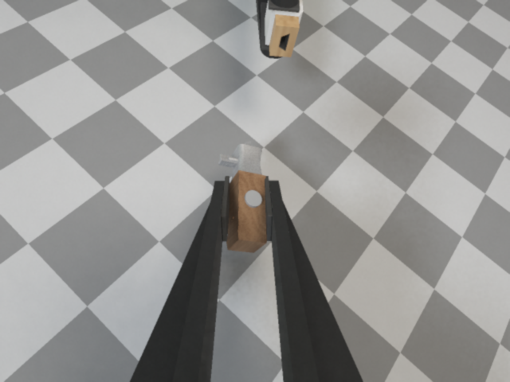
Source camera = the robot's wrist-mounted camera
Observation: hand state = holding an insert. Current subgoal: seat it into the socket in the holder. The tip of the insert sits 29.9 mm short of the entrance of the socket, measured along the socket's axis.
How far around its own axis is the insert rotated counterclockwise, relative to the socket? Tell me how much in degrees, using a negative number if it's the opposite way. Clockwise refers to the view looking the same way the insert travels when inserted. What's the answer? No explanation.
-16
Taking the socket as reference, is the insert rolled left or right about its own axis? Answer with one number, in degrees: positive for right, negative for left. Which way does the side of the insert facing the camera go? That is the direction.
+16
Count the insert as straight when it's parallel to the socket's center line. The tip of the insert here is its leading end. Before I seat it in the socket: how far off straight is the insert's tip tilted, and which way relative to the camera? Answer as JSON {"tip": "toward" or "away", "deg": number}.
{"tip": "away", "deg": 6}
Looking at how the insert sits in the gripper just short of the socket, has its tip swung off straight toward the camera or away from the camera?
Its tip has swung 6° away from the camera.
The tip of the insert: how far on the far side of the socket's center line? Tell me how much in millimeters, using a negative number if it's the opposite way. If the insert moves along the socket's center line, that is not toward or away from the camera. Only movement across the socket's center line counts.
+29.2
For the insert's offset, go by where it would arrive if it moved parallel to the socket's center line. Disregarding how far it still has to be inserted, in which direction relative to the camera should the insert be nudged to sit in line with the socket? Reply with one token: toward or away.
toward
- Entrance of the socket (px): [283, 42]
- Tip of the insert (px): [246, 144]
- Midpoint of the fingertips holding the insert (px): [246, 187]
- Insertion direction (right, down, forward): [0.00, -0.93, 0.38]
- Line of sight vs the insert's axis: 54°
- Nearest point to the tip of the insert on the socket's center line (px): [286, 103]
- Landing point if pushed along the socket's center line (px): [246, 91]
